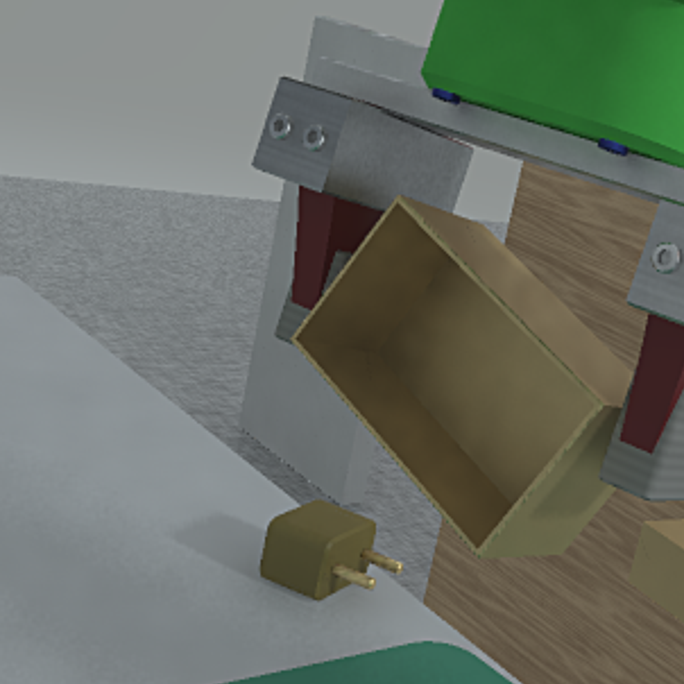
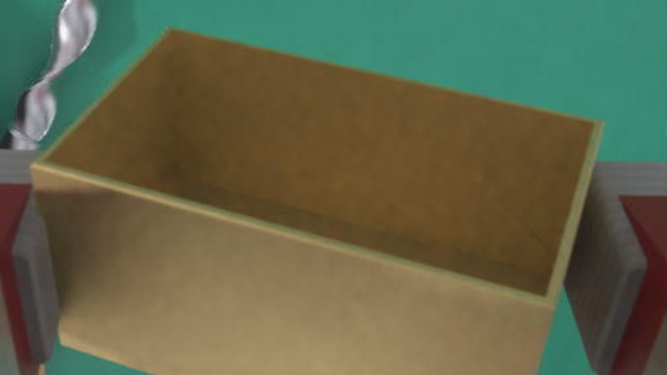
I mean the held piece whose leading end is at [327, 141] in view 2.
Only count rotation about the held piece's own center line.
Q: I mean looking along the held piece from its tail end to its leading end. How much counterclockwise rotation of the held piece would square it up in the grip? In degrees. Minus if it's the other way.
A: -22

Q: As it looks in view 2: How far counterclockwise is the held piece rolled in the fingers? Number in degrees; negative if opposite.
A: -22
